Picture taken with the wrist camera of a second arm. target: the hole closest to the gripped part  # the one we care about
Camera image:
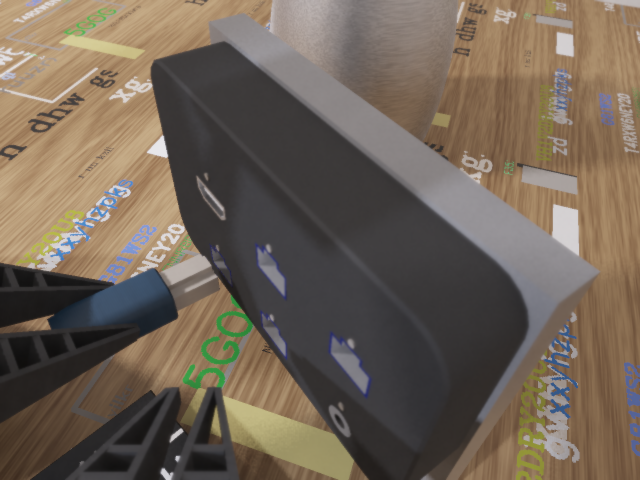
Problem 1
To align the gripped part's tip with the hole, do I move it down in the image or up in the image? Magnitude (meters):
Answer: 0.000 m
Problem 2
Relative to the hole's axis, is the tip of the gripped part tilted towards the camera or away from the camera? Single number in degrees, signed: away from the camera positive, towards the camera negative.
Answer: -0.1
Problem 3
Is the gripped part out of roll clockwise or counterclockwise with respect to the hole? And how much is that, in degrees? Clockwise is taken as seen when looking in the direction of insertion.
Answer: 0.0 deg
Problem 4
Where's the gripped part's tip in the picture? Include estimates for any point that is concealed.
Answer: [210, 271]
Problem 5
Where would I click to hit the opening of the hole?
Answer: [221, 265]
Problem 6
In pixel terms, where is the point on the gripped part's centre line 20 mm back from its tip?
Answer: [151, 300]
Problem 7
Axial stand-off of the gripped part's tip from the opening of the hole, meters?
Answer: 0.004 m
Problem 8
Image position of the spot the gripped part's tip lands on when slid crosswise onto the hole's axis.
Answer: [210, 271]
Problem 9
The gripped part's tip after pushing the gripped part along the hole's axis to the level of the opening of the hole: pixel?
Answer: [221, 266]
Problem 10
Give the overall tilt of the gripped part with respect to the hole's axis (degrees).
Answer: 0.1
